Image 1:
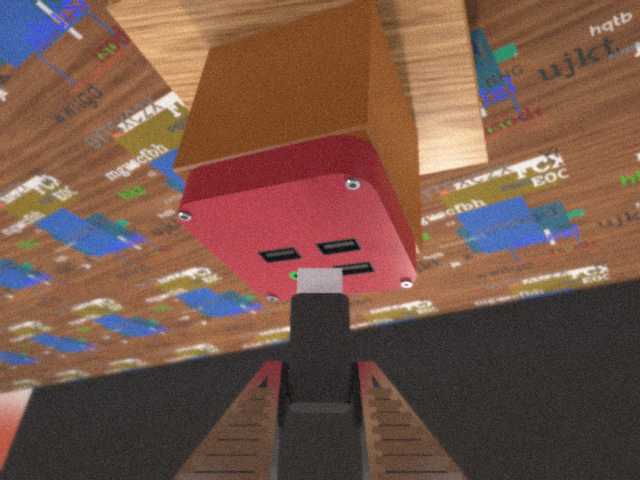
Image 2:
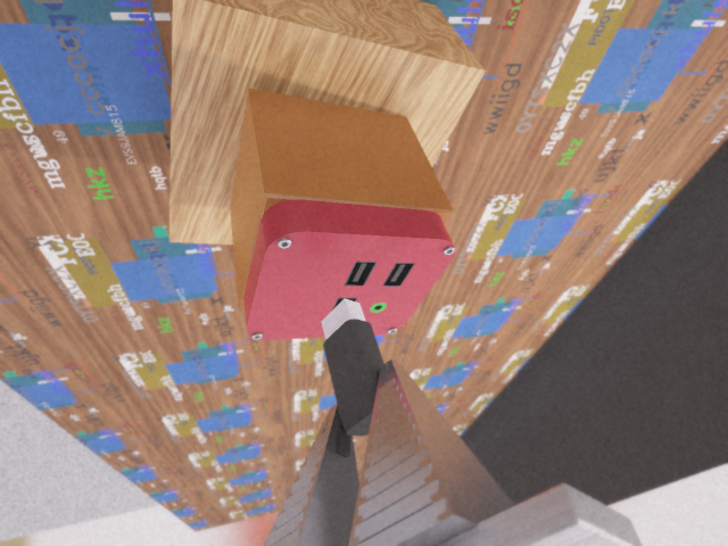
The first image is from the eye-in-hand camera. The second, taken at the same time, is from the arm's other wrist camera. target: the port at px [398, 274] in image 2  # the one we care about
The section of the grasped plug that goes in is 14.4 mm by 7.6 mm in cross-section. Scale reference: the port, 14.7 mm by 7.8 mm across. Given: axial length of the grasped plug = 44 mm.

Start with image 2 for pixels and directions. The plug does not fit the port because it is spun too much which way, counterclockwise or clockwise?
clockwise
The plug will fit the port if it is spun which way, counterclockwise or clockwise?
counterclockwise
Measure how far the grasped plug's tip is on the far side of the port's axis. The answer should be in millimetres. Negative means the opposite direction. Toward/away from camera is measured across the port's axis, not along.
-13.3
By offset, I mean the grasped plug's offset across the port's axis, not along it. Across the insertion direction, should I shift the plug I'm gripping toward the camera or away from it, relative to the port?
I should shift it away from the camera.
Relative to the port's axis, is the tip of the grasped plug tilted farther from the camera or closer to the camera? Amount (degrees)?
Farther, 4.3°
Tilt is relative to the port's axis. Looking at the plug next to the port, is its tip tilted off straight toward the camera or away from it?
Its tip is tilted off away from the camera.
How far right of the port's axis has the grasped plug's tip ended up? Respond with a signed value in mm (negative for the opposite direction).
-26.1
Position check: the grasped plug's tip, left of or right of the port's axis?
Left
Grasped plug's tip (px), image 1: [320, 273]
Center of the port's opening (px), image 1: [354, 269]
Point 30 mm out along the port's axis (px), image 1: [350, 341]
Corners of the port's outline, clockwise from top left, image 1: [333, 266], [368, 262], [374, 271], [340, 275]
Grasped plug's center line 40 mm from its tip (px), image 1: [320, 394]
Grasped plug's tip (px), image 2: [340, 312]
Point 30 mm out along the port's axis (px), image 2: [420, 337]
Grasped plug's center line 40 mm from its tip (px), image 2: [369, 412]
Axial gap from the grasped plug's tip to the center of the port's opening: 17.2 mm
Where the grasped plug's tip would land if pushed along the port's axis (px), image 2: [331, 275]
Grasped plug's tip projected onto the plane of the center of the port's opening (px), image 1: [323, 230]
